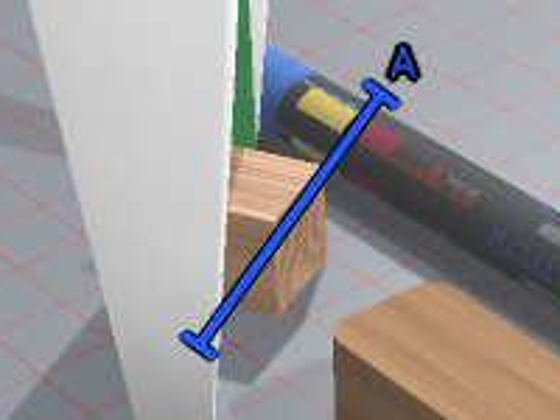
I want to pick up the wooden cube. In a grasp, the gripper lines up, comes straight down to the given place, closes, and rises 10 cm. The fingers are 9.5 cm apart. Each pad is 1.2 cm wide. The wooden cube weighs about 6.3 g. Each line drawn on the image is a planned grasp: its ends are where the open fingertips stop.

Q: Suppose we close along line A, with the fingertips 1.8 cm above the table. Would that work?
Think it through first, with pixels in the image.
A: Open fingertips: [199, 345] and [381, 94]
Way in: clear.
The fingers overlap it by 0.4 cm from their tips.
Width at the pads: 2.1 cm
Once gripped, the pads press on it head-on.
Weight: about 6.3 g
Center of mass: [250, 229], 0.9 cm horizontally from the middle of where it's gripped
The pads can hold that.
Answer: Yes
